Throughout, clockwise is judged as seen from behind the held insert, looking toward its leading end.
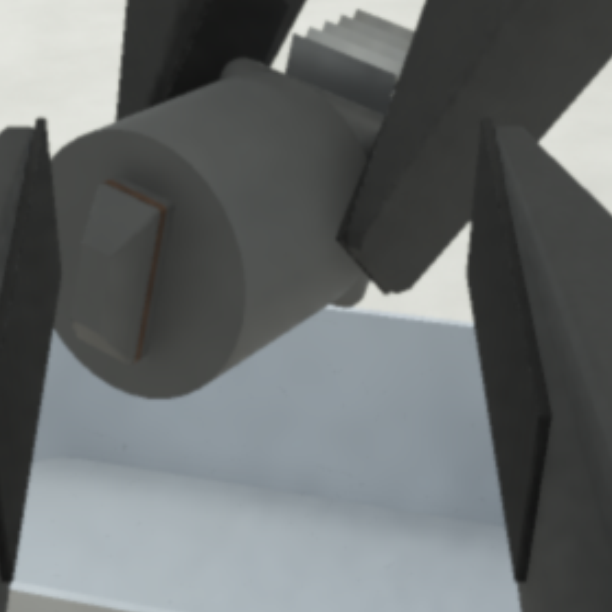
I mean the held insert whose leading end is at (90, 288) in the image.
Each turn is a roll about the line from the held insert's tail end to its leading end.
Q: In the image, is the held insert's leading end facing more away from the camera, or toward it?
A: Toward

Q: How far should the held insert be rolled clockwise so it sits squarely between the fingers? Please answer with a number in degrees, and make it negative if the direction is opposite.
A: 11

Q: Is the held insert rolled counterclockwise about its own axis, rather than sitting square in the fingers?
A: Yes
